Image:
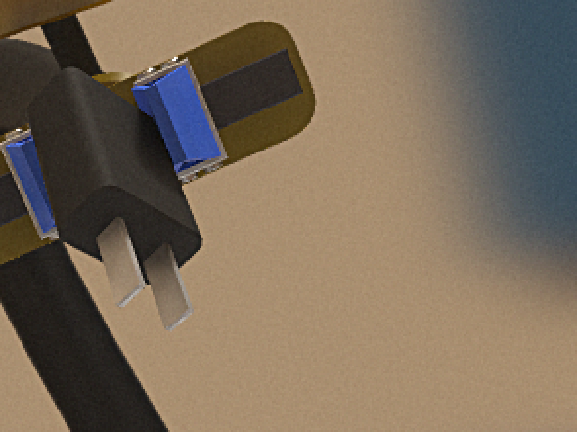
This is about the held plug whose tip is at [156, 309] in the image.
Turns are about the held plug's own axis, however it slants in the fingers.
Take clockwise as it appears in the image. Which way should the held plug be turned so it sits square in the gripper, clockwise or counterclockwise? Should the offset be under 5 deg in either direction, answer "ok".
Clockwise

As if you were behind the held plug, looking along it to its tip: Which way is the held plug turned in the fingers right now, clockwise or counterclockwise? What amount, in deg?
Clockwise, 28 deg

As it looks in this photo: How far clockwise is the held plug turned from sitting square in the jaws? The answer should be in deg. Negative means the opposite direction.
-28
